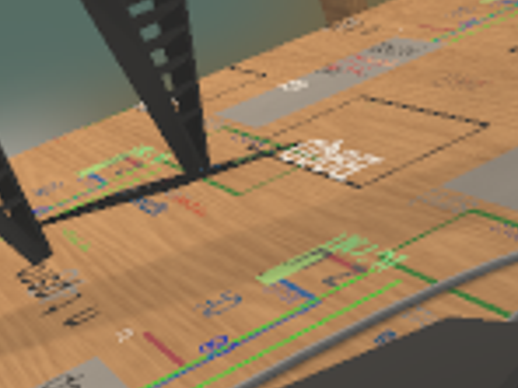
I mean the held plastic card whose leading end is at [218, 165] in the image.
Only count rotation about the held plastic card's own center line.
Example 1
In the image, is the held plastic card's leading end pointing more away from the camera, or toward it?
Toward
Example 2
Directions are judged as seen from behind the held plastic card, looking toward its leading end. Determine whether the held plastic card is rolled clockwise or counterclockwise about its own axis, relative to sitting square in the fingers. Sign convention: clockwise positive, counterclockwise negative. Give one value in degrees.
-11
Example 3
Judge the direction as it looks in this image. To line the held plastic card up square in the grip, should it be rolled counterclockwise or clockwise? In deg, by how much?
Counterclockwise, 11 deg
